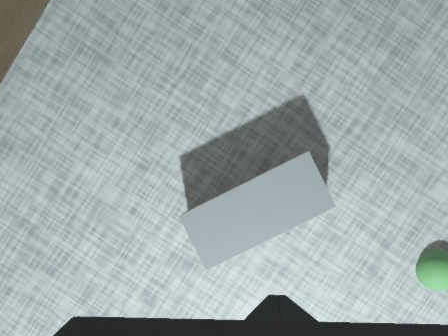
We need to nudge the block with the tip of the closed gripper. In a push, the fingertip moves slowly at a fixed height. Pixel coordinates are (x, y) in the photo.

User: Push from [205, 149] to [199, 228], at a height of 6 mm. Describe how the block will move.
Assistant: It slides, and turns counterclockwise by about 25° (seen from above).
